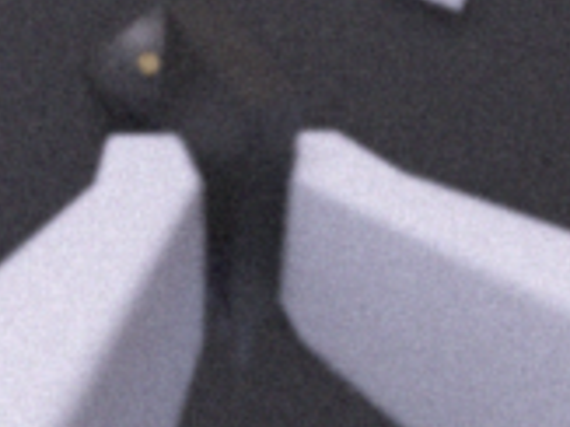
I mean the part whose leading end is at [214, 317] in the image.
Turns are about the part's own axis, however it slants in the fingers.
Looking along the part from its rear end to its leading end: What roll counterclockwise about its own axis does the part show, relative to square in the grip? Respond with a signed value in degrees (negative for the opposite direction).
+16.5
